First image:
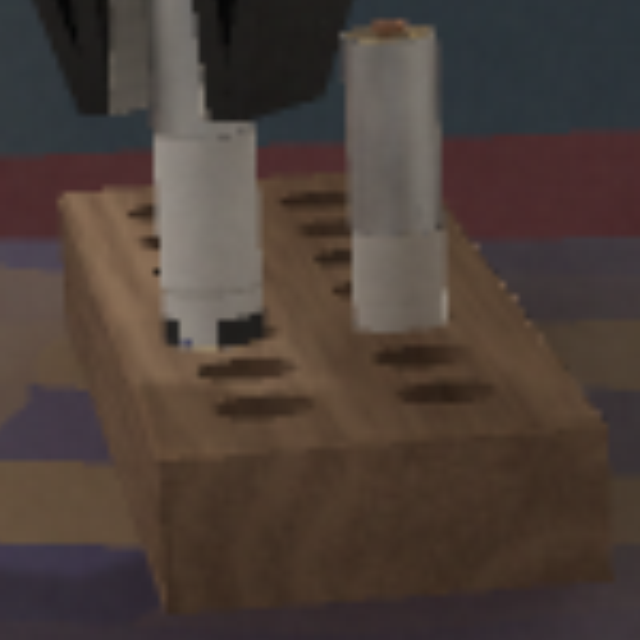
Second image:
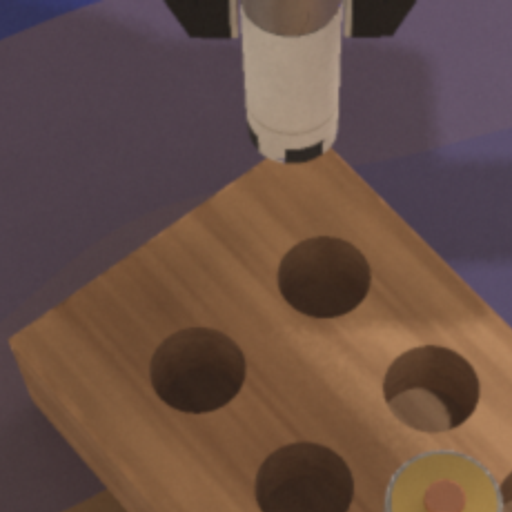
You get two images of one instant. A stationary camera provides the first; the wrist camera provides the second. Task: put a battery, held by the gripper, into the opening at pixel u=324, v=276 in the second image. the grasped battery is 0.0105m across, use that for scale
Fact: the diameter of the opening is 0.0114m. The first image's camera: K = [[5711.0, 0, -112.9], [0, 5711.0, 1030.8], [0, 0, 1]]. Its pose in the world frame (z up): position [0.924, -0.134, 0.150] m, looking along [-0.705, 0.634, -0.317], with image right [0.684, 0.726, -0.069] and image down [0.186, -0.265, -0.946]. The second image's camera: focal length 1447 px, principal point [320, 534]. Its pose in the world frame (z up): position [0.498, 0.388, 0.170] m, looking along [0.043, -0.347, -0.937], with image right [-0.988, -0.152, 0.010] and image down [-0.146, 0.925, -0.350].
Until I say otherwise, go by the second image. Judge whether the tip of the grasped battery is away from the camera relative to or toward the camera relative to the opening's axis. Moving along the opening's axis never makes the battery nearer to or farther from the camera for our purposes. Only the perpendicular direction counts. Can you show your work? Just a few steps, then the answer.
The second image: tip at [292, 128], opening at [324, 276]
The first image: tip at [215, 340], opening at [264, 406]
Let g be the gap along the axis, d the offset away from the second image's camera, and s the offset to the right in the second image
s ≈ -3.8 mm
In the second image it looks 17.0 mm out along the axis: 0.51 g + 0.86 d + 0.02 s = 17.0
In the first image it looks 7.1 mm out along the axis: 0.98 g - 0.18 d + 0.12 s = 7.1
Solving: g = 10.2 mm, d = 13.8 mm
Final answer: away
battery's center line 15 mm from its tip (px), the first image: [207, 197]
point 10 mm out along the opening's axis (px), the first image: [260, 314]
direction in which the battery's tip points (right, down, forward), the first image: [0.07, 0.94, 0.32]
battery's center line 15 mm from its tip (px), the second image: [291, 41]
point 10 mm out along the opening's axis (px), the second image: [325, 231]
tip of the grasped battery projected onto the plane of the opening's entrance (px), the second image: [293, 179]
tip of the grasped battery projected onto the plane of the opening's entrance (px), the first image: [220, 437]

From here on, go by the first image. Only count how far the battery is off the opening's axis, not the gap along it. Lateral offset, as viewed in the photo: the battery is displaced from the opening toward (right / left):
Left

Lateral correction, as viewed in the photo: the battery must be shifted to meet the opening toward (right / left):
Right

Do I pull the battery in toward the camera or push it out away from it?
Push it out away from the camera, 13.5 mm.

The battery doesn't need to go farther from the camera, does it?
Yes, it does.
